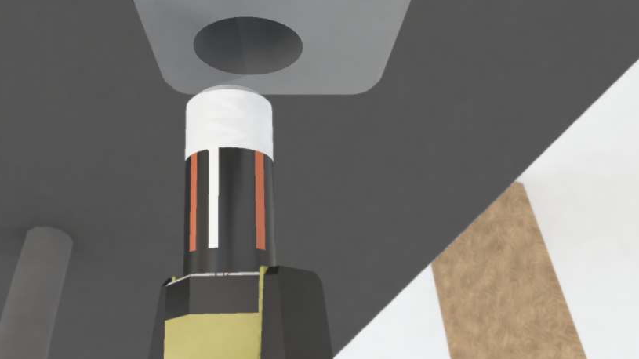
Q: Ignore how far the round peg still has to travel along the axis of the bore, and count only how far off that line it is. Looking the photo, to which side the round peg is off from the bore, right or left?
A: Left
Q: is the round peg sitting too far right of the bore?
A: no
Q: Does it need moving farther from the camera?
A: No.
